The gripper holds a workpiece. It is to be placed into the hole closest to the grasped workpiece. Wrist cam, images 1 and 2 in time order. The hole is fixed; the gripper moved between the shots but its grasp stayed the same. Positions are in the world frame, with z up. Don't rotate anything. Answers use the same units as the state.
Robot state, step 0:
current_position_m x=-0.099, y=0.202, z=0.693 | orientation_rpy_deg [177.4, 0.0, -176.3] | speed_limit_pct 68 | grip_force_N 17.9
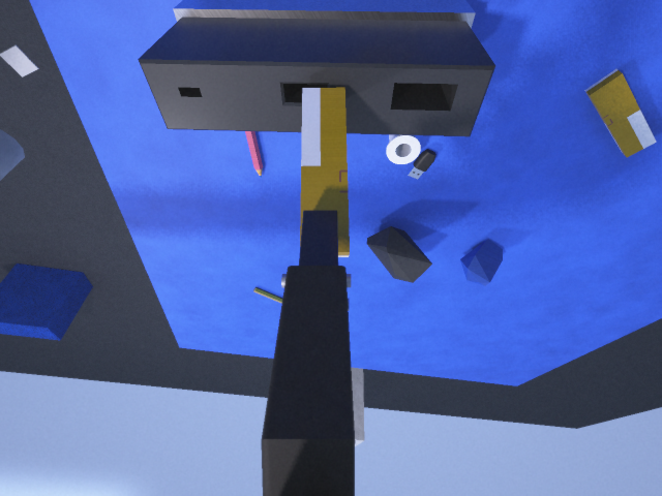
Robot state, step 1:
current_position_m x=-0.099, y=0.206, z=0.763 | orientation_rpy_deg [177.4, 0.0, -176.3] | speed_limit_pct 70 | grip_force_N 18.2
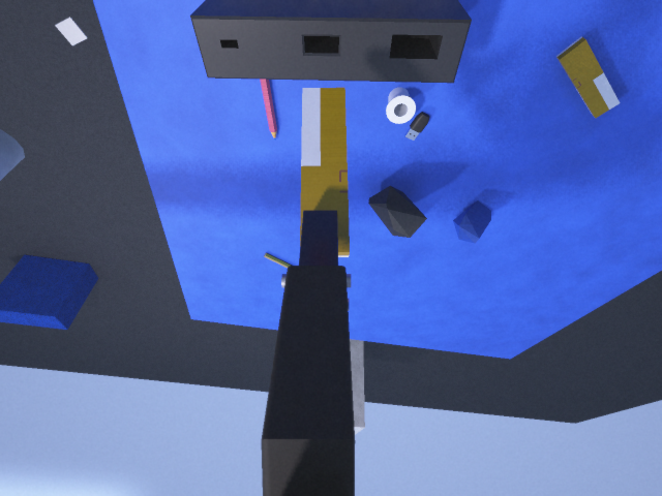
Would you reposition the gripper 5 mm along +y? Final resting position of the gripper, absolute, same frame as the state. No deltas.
x=-0.099, y=0.211, z=0.763
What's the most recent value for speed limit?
70%
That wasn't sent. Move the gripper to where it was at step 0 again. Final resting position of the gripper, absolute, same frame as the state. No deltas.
x=-0.099, y=0.202, z=0.693
